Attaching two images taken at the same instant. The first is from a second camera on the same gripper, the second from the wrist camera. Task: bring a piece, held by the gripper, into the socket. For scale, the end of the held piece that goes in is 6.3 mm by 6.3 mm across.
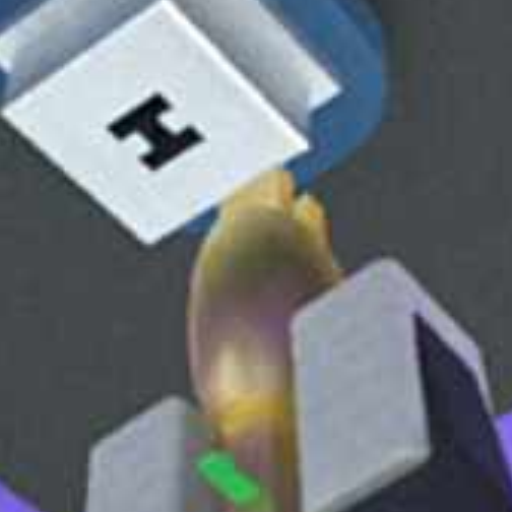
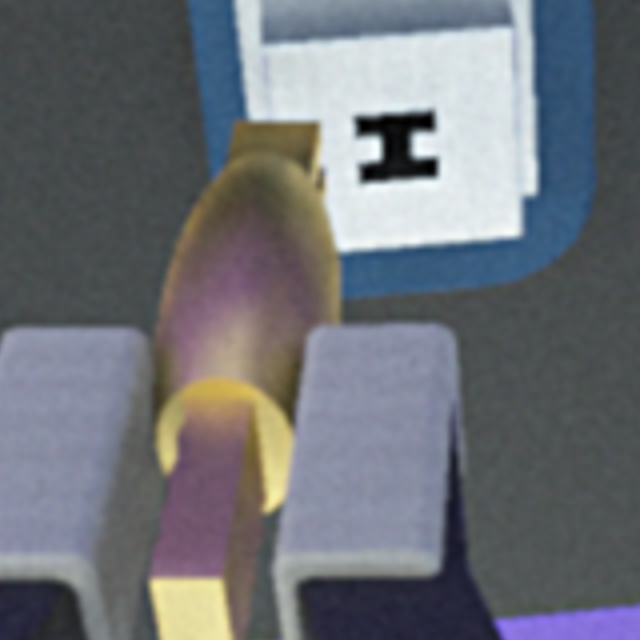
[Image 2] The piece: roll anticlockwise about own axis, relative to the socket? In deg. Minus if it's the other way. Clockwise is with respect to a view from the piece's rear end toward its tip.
0.0
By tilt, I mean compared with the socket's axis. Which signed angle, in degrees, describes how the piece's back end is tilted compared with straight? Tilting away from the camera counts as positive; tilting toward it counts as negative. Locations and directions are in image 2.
+3.4°
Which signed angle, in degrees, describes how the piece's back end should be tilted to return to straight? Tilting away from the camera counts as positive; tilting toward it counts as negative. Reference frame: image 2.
-3.4°
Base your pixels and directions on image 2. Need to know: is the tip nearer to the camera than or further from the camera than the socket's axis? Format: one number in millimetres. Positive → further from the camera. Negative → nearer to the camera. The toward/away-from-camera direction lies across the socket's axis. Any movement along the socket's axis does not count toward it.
-6.2
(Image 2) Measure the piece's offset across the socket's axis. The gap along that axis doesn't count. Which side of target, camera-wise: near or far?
Near.
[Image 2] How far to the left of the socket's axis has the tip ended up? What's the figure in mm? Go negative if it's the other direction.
8.7
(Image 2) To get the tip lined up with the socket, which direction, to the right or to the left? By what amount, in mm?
8.7 mm right
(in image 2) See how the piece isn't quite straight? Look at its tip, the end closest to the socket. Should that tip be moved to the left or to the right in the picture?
Left
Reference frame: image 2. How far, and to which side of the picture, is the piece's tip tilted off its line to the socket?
7.1° to the right
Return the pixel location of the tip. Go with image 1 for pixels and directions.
(271, 203)
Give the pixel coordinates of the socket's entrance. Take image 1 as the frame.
(155, 133)
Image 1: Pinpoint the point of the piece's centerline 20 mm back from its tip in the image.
(279, 349)
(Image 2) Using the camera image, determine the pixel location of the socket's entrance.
(397, 147)
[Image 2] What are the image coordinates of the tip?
(282, 153)
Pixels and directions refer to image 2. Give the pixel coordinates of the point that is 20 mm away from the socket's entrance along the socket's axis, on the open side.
(412, 296)
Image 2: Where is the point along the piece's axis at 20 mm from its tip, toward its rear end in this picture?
(249, 330)
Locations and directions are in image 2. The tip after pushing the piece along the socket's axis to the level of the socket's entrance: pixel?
(280, 86)
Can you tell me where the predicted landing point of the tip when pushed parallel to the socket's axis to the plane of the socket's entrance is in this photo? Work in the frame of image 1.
(274, 132)
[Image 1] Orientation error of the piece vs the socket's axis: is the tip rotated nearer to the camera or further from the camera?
Further
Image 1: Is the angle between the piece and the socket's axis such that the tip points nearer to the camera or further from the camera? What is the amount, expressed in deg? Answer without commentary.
7.4 degrees further
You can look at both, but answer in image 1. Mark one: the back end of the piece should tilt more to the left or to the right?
left
